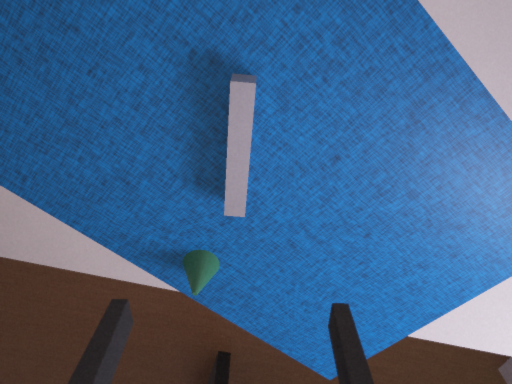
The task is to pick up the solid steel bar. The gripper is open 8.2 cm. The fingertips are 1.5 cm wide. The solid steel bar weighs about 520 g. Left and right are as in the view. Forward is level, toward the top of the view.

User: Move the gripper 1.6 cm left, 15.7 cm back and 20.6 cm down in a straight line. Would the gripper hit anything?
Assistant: Yes.
